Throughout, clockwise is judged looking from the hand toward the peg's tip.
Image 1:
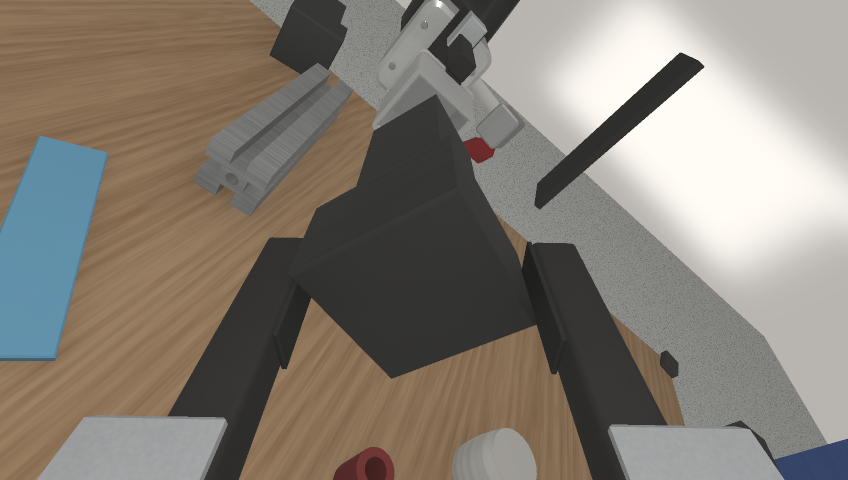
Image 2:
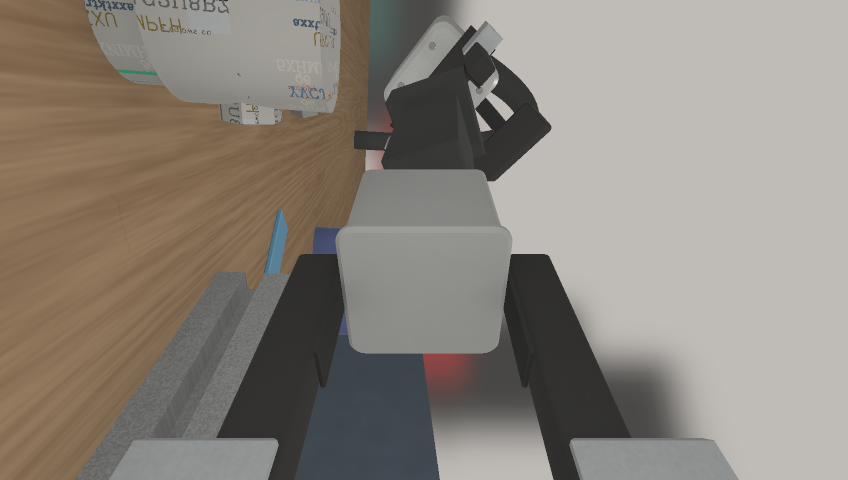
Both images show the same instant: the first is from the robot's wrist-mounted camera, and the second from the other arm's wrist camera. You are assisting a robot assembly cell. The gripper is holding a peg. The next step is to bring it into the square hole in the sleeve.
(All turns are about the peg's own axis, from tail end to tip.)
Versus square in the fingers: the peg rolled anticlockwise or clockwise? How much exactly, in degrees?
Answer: 31° anticlockwise
